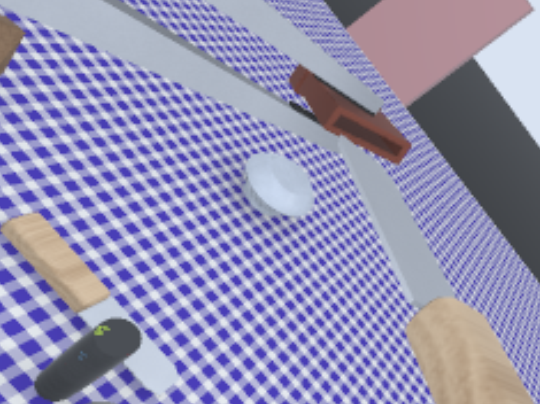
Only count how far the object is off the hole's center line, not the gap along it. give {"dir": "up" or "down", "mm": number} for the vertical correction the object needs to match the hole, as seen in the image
{"dir": "down", "mm": 9.3}

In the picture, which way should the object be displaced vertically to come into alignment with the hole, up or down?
Down

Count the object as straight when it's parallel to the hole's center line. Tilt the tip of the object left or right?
Left

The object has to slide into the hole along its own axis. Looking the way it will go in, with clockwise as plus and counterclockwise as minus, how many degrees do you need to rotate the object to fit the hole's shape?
-12°

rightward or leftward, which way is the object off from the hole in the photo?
leftward

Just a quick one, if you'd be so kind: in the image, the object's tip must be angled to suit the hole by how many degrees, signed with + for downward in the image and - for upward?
+10°
